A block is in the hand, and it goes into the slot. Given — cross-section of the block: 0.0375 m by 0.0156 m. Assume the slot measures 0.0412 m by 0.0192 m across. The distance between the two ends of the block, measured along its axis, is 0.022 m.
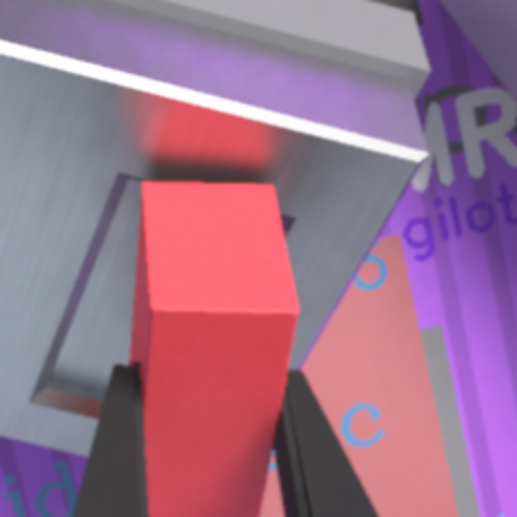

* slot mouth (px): [151, 317]
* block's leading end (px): [194, 297]
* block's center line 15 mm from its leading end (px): [203, 382]
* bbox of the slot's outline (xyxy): [45, 188, 275, 428]
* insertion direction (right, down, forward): [0.11, -0.62, 0.78]
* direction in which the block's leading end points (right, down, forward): [0.05, -0.61, 0.79]
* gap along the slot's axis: 2.9 mm
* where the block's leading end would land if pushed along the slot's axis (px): [193, 281]
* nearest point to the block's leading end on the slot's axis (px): [151, 332]
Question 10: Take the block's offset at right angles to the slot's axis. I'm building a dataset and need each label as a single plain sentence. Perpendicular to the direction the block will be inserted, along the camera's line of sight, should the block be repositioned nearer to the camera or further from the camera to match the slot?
It should be repositioned further from the camera.
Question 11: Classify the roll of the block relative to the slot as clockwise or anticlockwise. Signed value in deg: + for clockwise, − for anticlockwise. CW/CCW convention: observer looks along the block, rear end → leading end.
-14
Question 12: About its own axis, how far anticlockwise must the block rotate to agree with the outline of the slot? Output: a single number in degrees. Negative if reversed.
-14
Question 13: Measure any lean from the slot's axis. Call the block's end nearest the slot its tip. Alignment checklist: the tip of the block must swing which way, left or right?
right
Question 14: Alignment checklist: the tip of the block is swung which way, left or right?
left
